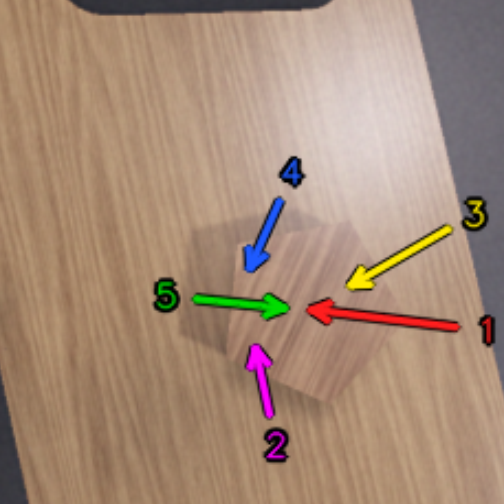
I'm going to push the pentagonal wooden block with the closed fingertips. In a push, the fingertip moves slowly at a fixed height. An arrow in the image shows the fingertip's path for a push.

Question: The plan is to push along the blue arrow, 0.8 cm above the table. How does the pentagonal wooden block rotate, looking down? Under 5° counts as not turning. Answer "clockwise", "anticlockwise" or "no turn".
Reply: anticlockwise
